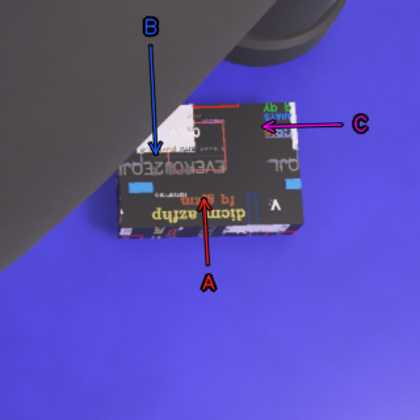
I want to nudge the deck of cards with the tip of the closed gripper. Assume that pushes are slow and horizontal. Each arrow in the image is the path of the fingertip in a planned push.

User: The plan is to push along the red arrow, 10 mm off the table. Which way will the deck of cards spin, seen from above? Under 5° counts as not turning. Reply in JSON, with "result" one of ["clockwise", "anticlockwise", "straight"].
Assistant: {"result": "straight"}

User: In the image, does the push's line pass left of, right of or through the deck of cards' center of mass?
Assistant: Through it

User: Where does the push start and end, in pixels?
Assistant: From (207, 264) to (204, 199)
